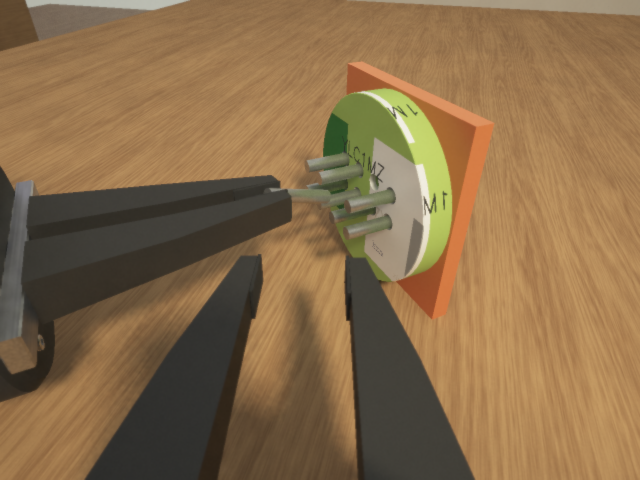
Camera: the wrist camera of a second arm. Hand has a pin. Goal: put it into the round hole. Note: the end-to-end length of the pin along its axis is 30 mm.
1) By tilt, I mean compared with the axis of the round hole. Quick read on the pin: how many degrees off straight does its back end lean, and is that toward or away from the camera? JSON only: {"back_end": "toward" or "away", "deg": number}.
{"back_end": "toward", "deg": 20}
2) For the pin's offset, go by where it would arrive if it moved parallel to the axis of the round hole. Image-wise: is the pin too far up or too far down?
Too far down
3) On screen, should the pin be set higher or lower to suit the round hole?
higher
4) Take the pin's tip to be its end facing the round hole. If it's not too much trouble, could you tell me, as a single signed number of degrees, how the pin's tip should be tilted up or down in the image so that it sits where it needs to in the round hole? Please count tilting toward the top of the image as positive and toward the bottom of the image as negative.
+11°
